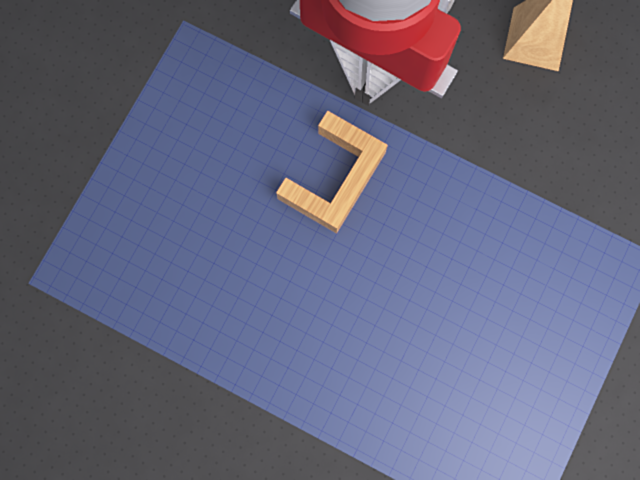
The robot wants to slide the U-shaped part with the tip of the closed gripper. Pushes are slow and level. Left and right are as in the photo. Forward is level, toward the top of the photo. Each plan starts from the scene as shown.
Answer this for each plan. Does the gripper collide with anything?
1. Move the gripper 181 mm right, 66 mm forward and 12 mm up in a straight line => Yes
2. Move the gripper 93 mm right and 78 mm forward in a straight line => No
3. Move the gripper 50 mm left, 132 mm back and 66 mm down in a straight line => Yes
